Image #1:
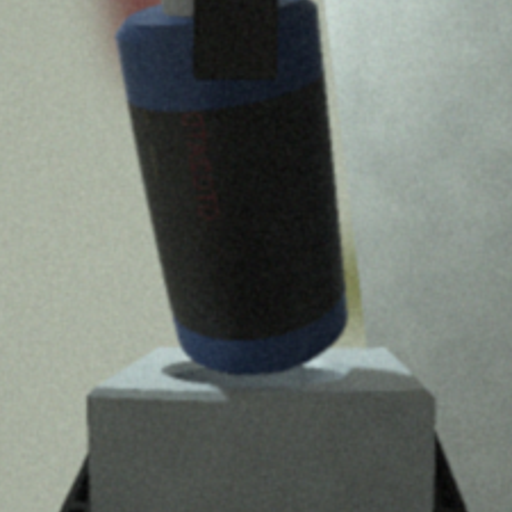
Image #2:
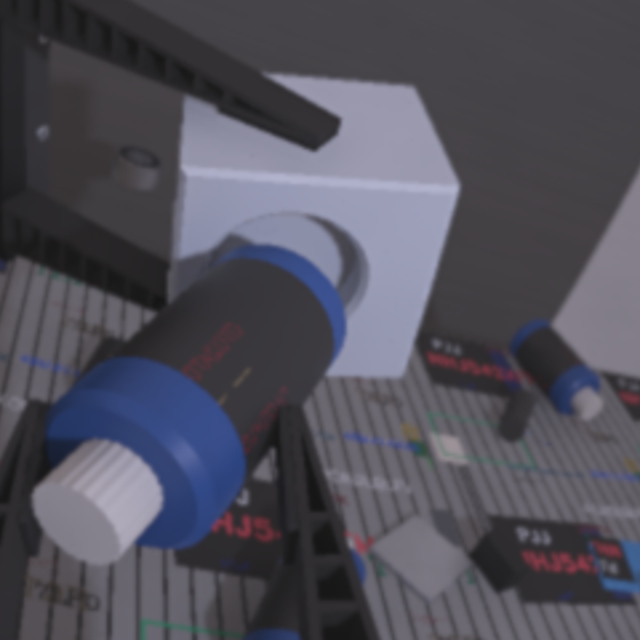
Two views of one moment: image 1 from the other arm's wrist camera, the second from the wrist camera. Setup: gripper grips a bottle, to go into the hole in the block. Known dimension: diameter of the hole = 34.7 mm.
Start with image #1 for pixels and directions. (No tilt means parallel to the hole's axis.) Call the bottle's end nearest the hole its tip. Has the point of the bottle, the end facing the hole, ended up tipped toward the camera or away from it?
Away from it
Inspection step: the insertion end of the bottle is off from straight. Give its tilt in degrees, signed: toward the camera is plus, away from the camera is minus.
-29°
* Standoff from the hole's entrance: 8.1 mm
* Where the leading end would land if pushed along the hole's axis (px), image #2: (275, 285)
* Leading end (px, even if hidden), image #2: (277, 309)
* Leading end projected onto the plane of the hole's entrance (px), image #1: (263, 371)
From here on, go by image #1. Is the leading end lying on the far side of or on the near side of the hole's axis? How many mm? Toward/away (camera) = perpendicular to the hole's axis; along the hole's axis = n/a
Near side, 1.9 mm
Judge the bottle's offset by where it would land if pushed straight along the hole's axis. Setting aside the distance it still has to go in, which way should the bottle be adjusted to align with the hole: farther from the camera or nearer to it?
Farther
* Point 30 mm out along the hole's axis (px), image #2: (295, 379)
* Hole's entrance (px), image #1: (258, 369)
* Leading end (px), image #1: (263, 329)
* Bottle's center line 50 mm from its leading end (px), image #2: (155, 442)
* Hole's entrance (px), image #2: (284, 282)
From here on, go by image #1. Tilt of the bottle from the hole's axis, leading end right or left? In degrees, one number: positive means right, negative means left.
+8
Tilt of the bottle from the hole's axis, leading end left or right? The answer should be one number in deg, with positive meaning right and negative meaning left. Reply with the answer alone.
+8
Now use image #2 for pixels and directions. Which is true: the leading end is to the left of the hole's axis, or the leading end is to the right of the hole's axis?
Left
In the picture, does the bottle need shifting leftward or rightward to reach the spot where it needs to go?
It needs shifting rightward.
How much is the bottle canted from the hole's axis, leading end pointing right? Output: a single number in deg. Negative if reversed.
+27
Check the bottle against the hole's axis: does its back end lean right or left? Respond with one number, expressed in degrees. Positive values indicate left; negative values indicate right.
+27
